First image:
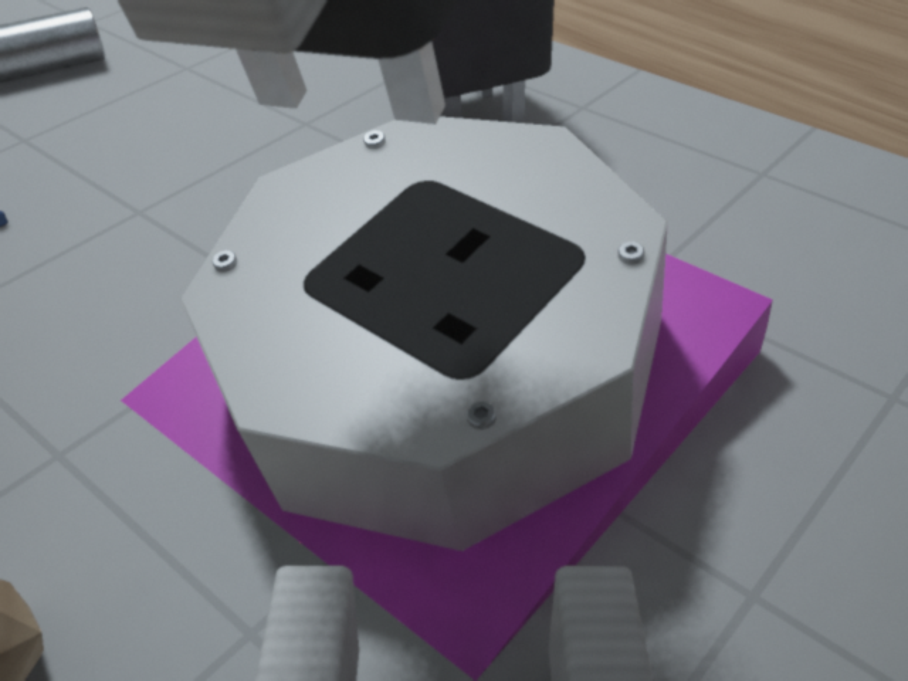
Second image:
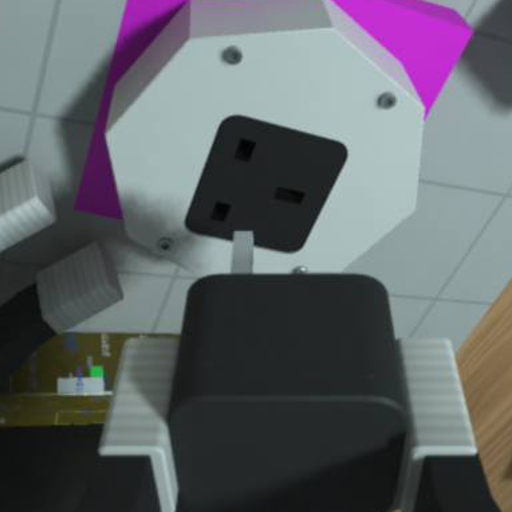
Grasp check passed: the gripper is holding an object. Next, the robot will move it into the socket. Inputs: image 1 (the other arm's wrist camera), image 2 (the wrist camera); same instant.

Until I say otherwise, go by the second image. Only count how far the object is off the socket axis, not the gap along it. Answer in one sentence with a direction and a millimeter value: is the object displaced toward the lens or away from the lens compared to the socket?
It is displaced 5.4 mm toward the lens.

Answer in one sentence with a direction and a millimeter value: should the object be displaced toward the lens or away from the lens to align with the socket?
It should be displaced 5.4 mm away from the lens.

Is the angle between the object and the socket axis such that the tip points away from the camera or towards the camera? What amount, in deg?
0 deg

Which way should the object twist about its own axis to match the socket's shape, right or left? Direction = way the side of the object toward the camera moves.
right

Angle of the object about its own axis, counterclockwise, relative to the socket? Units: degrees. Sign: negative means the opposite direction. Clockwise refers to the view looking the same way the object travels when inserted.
21
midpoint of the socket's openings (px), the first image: x=442, y=269
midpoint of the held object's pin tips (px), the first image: x=373, y=64
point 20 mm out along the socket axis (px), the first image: x=424, y=185
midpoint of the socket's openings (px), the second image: x=264, y=189
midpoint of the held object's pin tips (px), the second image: x=287, y=276
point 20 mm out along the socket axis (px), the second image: x=270, y=236
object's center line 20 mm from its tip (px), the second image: x=287, y=346
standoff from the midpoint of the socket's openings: 41.0 mm
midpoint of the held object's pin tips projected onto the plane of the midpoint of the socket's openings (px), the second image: x=272, y=173
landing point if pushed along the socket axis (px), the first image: x=418, y=256

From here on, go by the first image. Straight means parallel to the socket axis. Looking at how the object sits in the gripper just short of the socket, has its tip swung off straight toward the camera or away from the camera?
Its tip has swung 5° away from the camera.

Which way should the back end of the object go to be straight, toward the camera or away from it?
Away from the camera, by 5°.
